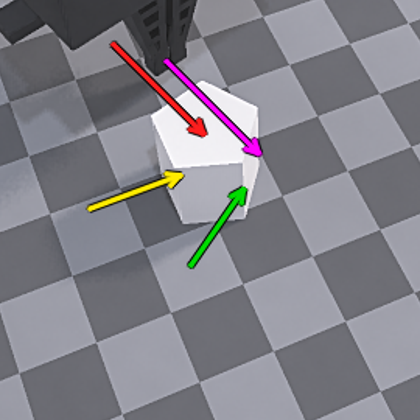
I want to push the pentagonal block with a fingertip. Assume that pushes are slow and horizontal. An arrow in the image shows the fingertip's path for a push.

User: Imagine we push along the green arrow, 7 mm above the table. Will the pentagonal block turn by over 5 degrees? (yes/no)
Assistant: yes
